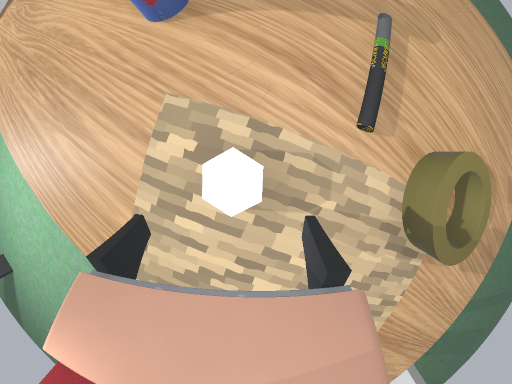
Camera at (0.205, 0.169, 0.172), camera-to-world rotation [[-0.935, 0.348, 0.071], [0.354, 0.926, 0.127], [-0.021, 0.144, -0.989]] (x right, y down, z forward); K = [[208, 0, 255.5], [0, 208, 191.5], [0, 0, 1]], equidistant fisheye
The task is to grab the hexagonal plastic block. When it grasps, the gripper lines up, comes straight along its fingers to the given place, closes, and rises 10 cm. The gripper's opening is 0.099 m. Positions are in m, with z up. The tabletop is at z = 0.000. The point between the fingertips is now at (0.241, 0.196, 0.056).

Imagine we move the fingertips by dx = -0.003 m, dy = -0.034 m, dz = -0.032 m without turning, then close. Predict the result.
It's held firmly, and lifts cleanly.

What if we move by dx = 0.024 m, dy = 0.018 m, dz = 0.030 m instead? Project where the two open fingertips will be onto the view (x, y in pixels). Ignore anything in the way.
(110, 275) and (279, 292)
